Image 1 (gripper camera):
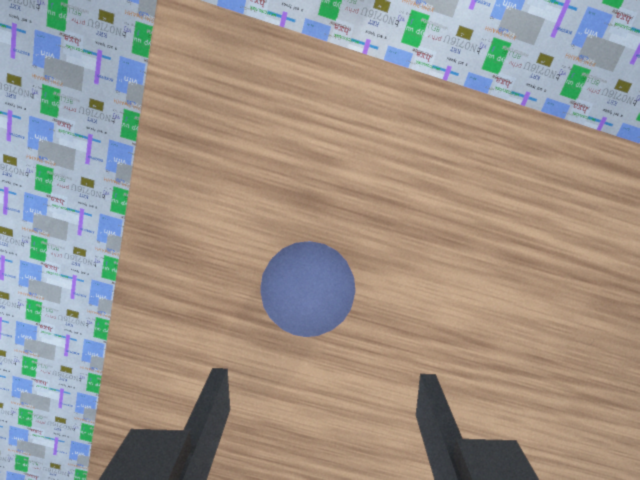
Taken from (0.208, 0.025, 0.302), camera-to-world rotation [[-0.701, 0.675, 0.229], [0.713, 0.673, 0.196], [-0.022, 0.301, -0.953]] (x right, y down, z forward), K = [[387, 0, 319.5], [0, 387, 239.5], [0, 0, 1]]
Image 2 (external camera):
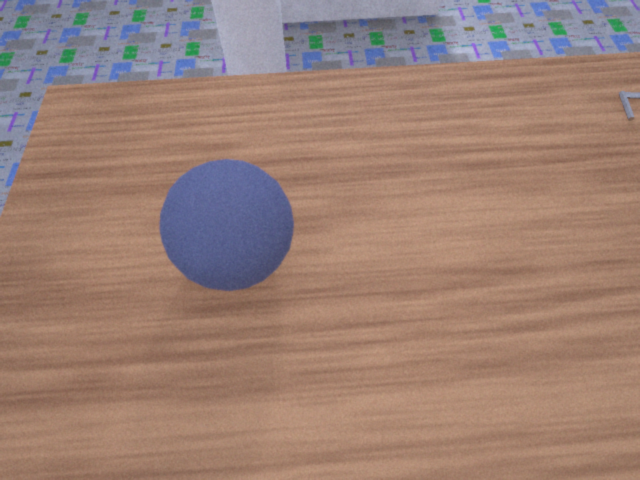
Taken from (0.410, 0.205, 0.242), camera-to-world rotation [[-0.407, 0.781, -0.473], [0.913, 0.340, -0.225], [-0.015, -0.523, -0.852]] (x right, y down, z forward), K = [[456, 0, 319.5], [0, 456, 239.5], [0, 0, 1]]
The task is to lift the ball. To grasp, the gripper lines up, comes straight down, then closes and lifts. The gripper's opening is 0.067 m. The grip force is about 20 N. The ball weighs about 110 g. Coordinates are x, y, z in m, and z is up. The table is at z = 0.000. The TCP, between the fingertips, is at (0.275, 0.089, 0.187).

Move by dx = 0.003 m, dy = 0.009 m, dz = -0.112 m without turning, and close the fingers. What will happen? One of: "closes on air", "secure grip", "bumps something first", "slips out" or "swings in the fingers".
closes on air

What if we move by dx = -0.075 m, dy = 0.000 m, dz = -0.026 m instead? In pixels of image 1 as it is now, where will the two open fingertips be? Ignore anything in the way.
(374, 225) and (553, 229)

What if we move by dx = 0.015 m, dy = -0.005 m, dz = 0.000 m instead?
(193, 403) and (377, 408)

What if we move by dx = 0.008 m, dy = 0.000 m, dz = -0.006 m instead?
(219, 390) and (398, 395)

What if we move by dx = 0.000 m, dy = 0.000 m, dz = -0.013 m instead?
(237, 366) and (410, 370)

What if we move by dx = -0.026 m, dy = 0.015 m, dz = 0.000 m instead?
(309, 369) and (502, 374)

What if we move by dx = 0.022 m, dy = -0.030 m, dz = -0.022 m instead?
(153, 341) and (316, 345)
